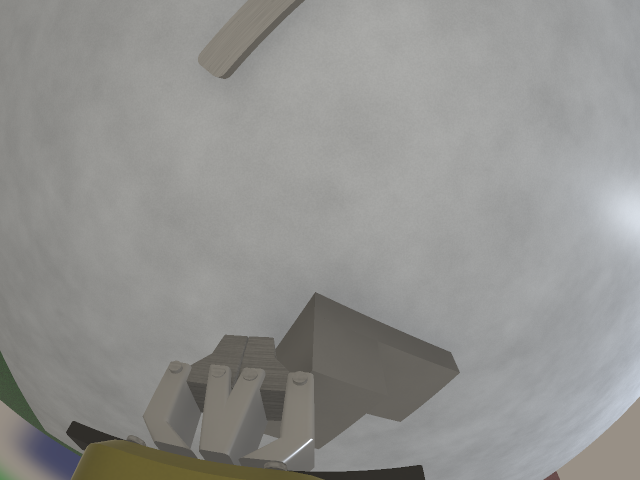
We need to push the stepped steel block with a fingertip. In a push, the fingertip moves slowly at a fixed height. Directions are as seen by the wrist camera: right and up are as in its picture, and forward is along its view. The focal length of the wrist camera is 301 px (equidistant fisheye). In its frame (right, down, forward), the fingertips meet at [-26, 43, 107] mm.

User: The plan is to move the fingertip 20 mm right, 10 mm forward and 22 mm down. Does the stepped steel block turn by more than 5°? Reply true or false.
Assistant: false

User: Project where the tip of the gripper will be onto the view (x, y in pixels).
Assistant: [306, 392]
